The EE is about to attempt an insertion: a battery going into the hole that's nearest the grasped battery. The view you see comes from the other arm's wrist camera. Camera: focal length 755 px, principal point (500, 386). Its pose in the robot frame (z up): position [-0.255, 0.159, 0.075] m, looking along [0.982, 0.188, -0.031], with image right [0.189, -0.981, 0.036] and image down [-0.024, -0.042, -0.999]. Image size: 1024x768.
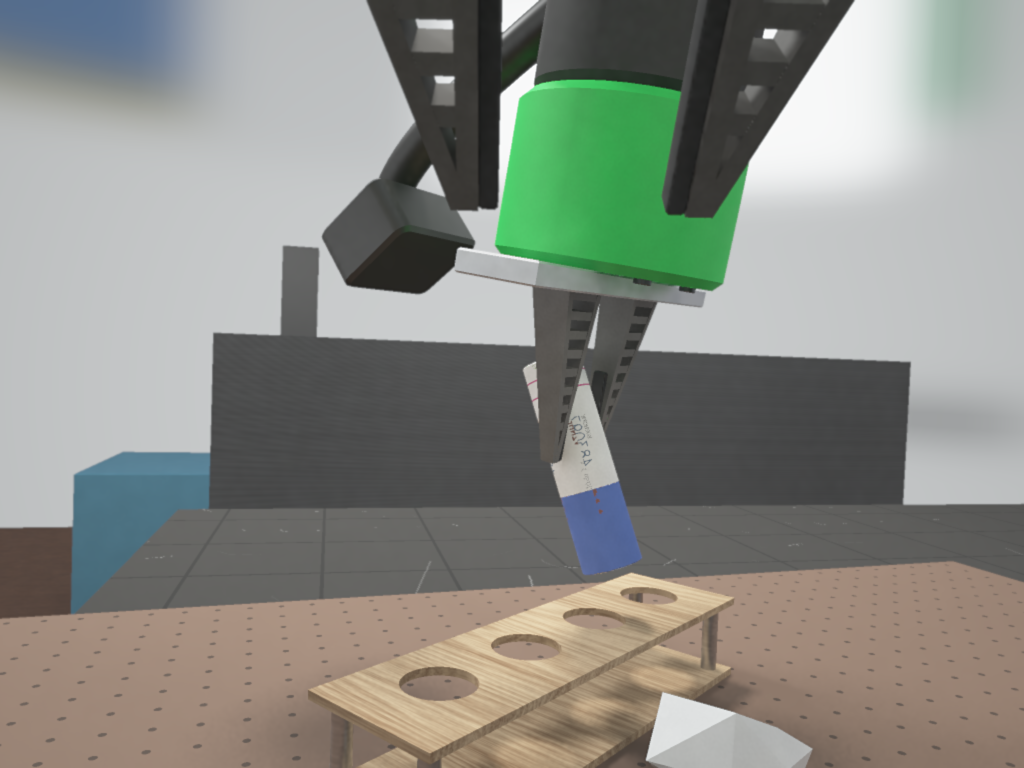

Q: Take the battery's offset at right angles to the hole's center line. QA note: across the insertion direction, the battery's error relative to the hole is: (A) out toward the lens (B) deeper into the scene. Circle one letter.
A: B
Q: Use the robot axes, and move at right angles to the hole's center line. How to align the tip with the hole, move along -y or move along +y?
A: +y
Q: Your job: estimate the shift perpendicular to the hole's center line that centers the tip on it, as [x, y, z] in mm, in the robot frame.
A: [-3.1, 4.7, 0.0]
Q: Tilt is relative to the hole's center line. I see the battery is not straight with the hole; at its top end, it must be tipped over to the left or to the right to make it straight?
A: It must be tipped to the right.
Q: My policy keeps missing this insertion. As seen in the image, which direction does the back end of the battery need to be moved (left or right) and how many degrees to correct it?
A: Right, 19 degrees
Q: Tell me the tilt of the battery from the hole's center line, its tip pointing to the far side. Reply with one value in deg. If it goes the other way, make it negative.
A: -7
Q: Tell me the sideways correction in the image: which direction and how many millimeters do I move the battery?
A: Left, 4.8 mm
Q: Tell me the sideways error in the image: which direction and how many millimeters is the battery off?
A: Right, 4.8 mm
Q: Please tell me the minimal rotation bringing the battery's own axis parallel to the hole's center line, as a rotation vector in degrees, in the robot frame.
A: [20, -6, 0]
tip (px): (612, 566)
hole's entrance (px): (594, 618)
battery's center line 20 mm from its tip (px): (593, 501)
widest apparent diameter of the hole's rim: 63 px
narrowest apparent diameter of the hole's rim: 21 px
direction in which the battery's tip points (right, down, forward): [0.27, 0.95, -0.13]
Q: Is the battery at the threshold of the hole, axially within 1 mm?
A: no
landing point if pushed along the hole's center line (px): (610, 616)
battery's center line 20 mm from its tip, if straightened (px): (615, 500)
